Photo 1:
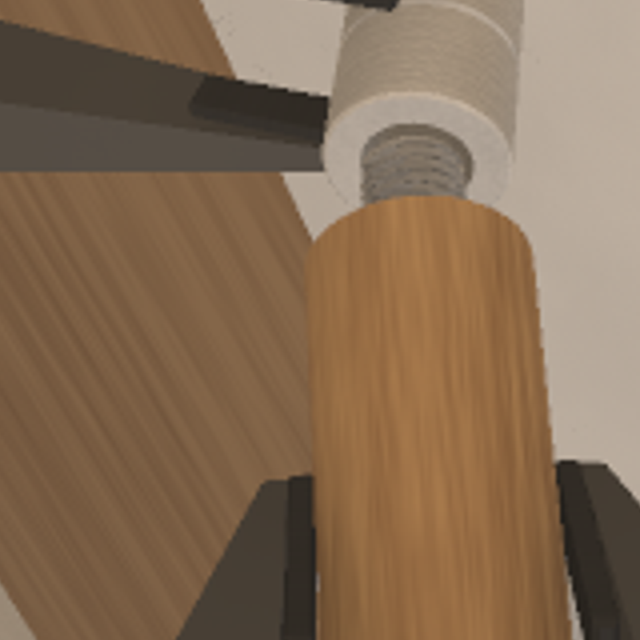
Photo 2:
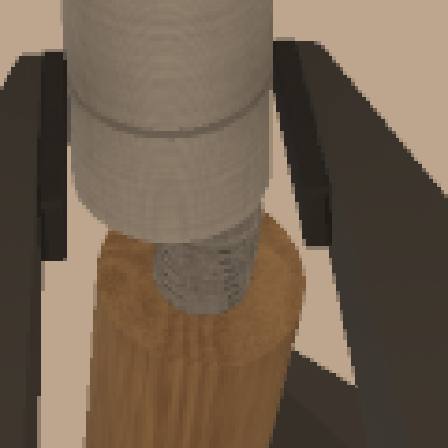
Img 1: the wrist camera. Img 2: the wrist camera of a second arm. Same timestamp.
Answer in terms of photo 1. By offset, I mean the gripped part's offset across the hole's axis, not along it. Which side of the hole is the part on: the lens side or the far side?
the lens side
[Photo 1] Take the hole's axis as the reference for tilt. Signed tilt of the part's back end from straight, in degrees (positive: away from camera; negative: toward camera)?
+4°
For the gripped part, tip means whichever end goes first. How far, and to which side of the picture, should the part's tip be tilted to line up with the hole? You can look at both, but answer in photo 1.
9° to the right
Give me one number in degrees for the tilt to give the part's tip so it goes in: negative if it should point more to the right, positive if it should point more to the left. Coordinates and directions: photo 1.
-9°
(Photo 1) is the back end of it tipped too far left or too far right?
right
